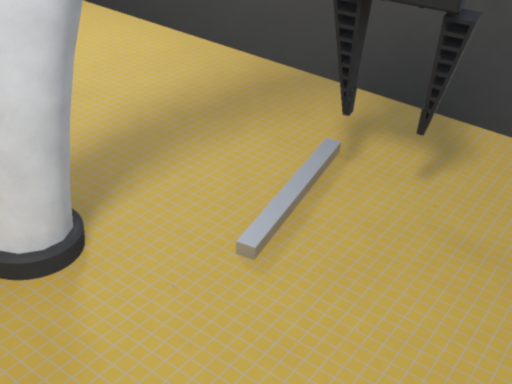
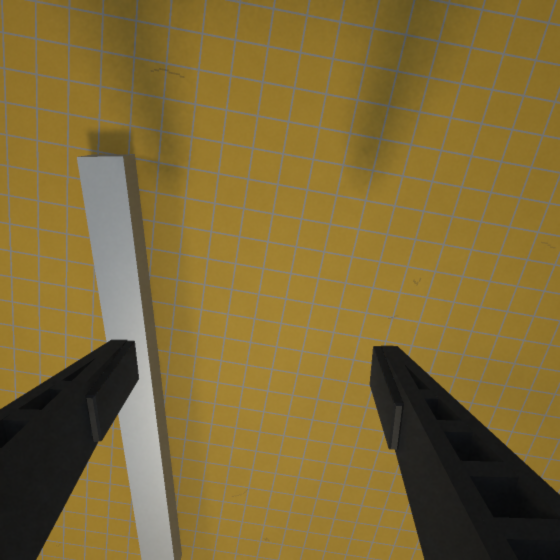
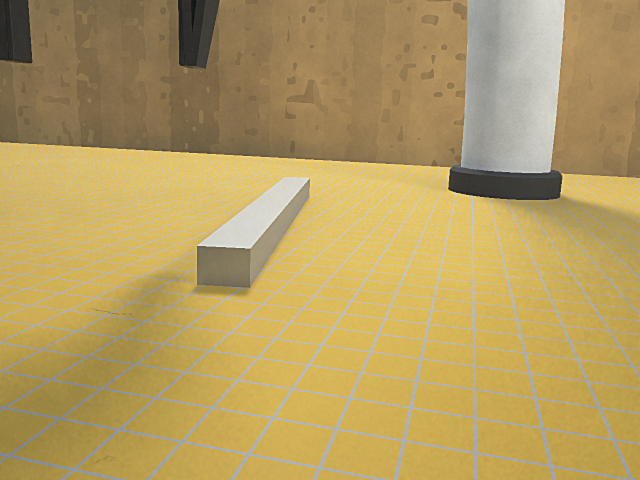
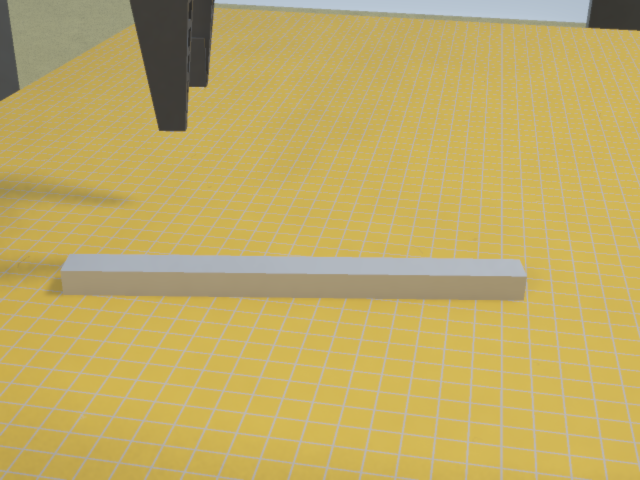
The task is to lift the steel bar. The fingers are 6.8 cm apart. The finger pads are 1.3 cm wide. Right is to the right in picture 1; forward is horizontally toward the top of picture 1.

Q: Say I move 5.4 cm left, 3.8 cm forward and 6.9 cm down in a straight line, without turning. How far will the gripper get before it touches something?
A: All the way
